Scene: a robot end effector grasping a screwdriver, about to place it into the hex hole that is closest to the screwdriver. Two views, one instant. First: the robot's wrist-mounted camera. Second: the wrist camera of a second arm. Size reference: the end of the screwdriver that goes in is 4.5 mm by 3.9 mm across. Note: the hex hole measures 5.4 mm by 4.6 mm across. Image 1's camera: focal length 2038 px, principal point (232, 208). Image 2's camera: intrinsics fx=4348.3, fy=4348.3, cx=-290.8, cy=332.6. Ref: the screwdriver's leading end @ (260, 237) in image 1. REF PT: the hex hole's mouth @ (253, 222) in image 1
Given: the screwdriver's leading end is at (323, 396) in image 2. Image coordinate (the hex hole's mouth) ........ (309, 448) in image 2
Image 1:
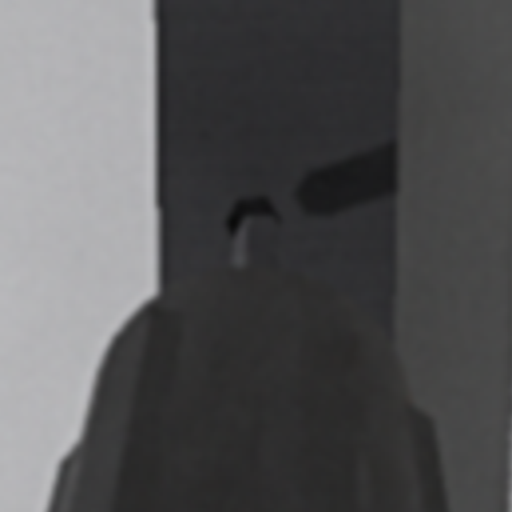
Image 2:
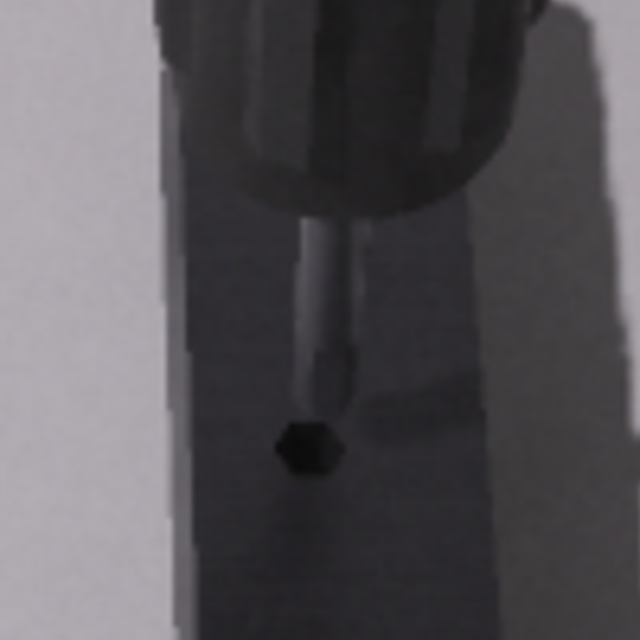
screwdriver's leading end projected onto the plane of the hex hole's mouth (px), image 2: (314, 444)
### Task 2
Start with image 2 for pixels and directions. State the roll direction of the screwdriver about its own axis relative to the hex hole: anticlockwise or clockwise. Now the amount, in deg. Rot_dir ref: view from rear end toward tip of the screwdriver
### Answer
0°
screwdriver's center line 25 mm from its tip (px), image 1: (255, 339)
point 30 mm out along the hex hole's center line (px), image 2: (354, 213)
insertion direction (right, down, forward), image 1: [-0.04, -0.25, 0.97]
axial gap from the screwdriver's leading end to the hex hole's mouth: 6.5 mm
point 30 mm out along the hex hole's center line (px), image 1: (272, 324)
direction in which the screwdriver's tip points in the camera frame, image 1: [0.03, -0.29, 0.96]
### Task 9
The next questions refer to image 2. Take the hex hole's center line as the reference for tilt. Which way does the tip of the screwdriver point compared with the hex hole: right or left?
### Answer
Right
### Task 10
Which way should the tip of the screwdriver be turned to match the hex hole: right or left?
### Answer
Left
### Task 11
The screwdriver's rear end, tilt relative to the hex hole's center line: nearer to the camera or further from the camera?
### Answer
nearer
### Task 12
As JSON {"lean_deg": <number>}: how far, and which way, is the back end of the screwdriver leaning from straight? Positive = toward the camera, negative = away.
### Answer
{"lean_deg": 3}
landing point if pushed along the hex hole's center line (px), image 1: (256, 217)
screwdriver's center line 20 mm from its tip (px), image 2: (333, 248)
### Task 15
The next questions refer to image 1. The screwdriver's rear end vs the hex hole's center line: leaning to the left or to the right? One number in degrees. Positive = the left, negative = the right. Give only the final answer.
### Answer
4
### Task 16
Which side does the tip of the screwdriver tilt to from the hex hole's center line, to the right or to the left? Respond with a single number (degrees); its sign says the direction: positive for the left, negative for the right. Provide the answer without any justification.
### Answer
-4
